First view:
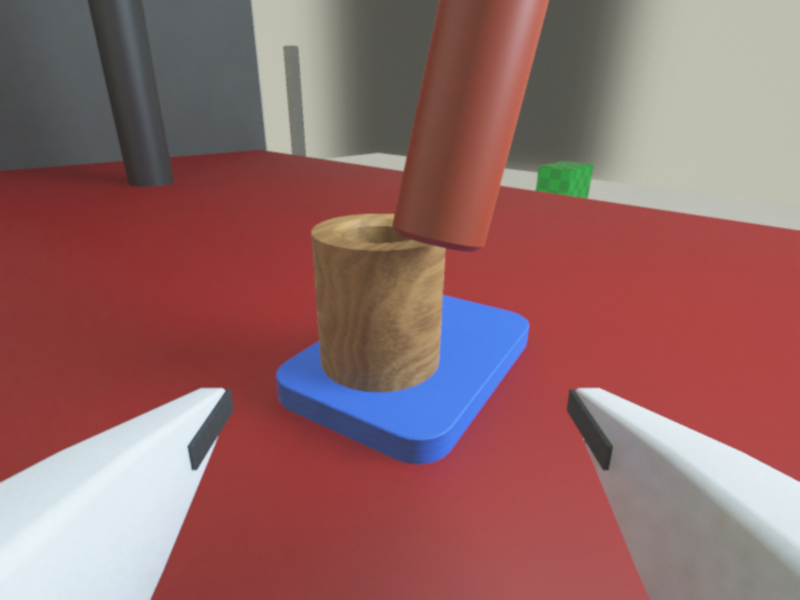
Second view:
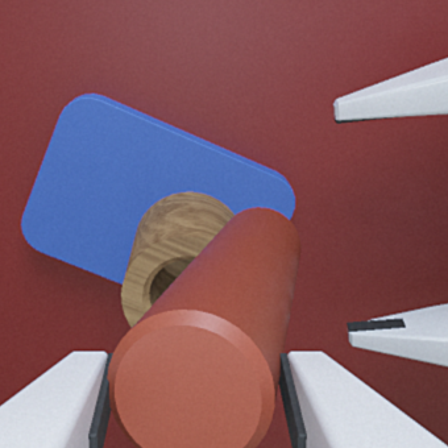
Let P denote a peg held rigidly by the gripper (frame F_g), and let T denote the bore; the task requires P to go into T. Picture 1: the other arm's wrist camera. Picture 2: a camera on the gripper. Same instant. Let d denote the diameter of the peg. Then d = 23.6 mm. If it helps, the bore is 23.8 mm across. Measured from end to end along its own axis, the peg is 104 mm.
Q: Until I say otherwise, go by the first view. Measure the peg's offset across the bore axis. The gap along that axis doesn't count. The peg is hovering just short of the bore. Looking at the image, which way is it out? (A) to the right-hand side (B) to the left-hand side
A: A

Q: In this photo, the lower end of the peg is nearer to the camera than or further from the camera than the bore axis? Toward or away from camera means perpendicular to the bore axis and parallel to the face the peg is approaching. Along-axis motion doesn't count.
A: Nearer

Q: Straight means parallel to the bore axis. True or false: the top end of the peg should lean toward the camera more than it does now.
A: True

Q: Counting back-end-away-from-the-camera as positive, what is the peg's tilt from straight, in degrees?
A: 10 degrees
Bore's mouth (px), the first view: [379, 229]
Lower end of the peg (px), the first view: [436, 241]
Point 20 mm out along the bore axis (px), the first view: [378, 161]
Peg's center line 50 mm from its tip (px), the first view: [487, 23]
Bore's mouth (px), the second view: [187, 298]
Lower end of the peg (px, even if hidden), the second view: [260, 246]
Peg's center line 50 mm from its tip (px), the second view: [238, 291]
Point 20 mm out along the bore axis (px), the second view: [186, 330]
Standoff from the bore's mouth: 3.6 mm
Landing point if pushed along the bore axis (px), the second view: [259, 241]
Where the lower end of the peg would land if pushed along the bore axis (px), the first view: [435, 255]
